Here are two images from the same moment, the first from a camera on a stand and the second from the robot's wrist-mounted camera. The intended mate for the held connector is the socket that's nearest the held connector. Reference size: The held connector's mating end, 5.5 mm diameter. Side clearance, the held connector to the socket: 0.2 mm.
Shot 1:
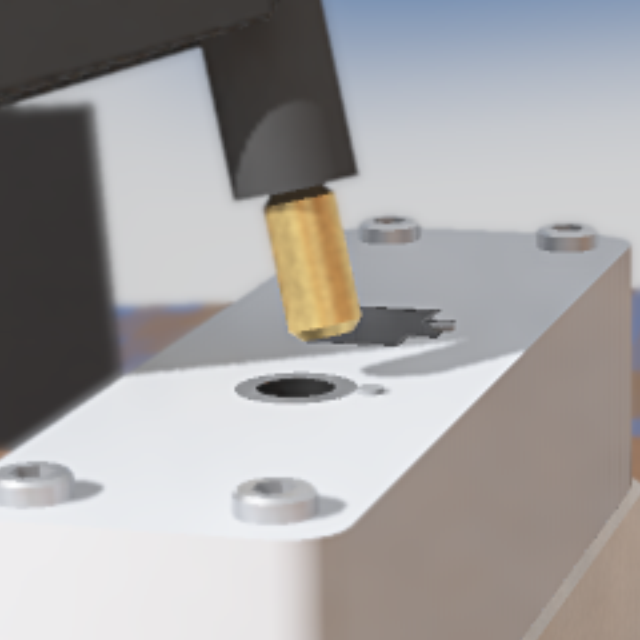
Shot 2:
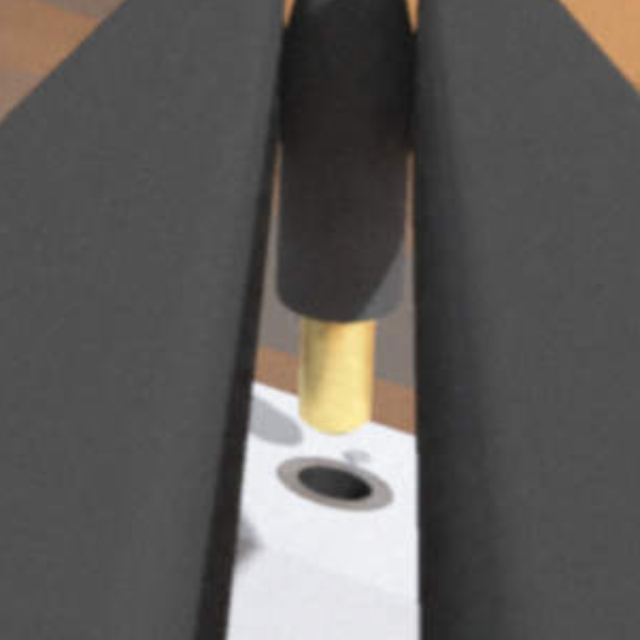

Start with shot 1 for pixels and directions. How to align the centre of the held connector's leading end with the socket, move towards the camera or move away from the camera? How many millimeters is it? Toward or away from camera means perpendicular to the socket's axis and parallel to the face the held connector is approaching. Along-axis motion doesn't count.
Towards, 1 mm

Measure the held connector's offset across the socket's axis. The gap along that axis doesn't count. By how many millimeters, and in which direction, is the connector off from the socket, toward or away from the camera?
1 mm away from the camera

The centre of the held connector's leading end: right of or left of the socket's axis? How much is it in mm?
Right, 2 mm

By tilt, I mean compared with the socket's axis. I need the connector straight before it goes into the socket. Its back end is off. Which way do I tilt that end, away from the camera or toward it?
Toward the camera.

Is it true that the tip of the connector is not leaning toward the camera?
No

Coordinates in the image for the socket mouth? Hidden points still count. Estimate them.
(295, 388)

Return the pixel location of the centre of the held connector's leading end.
(327, 335)

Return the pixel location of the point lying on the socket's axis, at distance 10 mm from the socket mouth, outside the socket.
(292, 254)

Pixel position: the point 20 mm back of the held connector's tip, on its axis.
(270, 68)

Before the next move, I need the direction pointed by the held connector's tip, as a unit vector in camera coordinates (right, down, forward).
[0.21, 0.98, 0.06]

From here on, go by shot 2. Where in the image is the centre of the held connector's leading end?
(333, 421)

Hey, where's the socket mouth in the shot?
(334, 483)

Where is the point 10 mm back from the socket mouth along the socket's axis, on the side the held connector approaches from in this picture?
(362, 356)

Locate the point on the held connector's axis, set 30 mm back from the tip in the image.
(348, 52)

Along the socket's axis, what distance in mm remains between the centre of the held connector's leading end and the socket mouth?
4 mm

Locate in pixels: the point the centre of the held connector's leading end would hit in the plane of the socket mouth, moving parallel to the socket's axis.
(323, 468)

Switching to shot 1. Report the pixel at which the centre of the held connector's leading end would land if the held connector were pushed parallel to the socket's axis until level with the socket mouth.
(328, 384)

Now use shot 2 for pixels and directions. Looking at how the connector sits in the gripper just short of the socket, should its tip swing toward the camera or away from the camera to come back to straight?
Its tip should swing 11° toward the camera.

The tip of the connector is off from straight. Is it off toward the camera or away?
away
